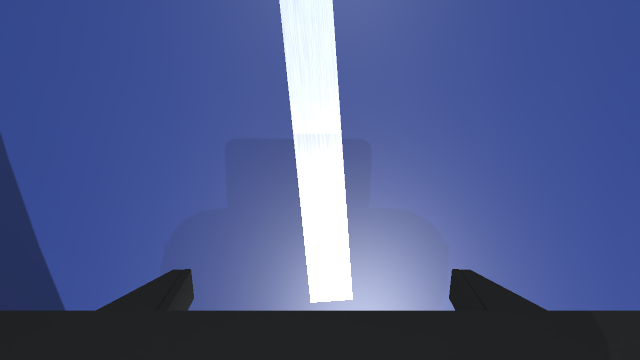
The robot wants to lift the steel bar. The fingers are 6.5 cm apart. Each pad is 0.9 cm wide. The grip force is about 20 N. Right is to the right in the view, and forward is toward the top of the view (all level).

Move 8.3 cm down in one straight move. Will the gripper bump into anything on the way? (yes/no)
no

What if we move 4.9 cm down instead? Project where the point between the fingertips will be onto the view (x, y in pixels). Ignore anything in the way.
(321, 211)

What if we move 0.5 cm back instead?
(321, 299)

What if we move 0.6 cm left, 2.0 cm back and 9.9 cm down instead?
(309, 213)

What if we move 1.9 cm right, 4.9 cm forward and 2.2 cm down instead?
(392, 78)

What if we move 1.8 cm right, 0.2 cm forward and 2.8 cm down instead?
(378, 231)

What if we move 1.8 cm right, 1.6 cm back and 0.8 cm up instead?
(395, 355)
